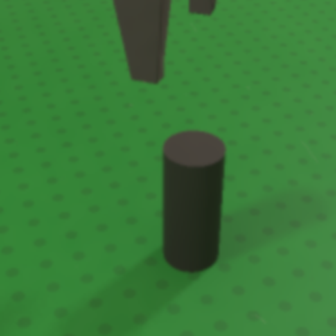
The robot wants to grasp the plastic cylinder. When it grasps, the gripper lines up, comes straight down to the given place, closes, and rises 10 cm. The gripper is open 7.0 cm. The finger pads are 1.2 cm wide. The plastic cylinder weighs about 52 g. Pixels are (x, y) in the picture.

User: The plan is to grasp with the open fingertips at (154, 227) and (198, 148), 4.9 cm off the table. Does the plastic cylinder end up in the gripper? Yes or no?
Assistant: Yes
